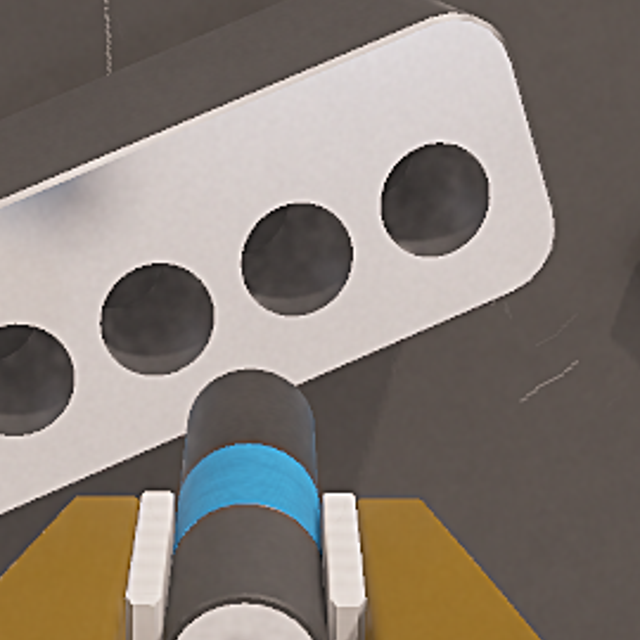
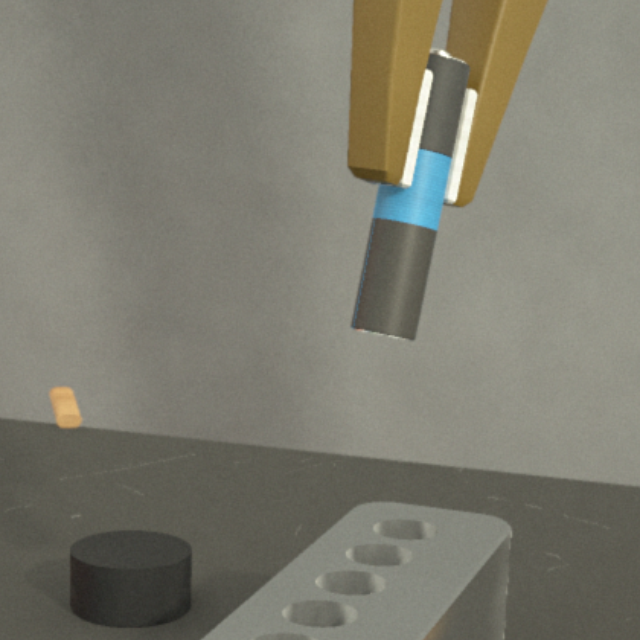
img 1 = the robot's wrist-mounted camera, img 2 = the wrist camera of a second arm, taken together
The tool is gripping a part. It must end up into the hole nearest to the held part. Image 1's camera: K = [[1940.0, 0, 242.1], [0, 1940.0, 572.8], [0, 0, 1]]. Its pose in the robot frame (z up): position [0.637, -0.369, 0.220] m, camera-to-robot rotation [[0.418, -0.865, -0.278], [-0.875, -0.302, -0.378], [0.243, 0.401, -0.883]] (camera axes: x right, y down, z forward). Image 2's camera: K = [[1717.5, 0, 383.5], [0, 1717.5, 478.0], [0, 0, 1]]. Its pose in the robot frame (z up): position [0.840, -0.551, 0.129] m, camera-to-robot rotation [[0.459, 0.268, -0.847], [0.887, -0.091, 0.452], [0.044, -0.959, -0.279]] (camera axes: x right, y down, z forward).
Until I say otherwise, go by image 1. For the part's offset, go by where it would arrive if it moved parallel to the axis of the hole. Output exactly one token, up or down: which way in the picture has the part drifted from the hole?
up

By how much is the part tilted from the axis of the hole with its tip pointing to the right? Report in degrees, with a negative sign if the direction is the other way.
14.8

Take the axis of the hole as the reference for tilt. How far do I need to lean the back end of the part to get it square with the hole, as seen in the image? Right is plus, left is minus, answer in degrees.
14.8°

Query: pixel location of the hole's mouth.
[157, 320]

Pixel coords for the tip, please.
[250, 427]

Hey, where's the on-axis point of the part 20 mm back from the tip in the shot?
[248, 522]

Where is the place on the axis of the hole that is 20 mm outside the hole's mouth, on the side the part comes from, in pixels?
[201, 381]

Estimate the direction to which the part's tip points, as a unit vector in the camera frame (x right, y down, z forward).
[0.01, -0.41, 0.91]

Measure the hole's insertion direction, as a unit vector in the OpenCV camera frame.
[-0.24, -0.40, 0.88]

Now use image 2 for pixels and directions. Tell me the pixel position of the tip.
[382, 335]

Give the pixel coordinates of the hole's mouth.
[351, 582]

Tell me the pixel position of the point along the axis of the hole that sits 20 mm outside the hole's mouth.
[356, 466]

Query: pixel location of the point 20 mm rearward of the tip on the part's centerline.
[407, 210]

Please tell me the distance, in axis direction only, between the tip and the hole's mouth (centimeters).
4.22

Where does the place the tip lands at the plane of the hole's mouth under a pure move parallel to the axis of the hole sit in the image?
[371, 586]

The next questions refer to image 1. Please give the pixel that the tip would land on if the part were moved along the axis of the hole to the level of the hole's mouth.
[148, 288]

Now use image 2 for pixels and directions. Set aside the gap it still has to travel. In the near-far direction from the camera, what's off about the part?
It's too near the camera.

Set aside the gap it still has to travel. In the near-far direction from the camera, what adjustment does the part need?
Move it farther from the camera.

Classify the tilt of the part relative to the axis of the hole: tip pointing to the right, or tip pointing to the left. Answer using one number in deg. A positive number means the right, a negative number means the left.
-8.9

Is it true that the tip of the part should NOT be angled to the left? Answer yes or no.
yes
